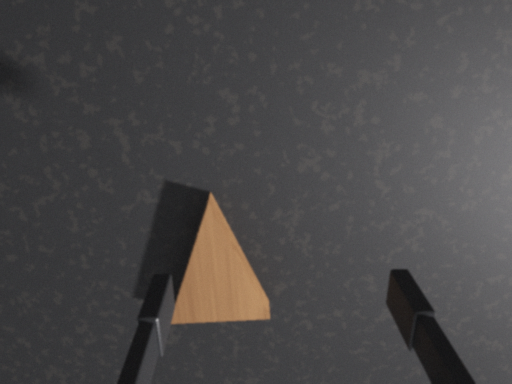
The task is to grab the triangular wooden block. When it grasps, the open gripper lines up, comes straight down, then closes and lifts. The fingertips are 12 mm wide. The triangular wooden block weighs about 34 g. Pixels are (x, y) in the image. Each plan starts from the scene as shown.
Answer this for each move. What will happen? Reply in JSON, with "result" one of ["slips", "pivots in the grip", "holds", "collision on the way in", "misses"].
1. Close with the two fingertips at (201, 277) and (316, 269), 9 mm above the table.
{"result": "collision on the way in"}
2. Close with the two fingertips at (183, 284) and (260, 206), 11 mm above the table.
{"result": "collision on the way in"}
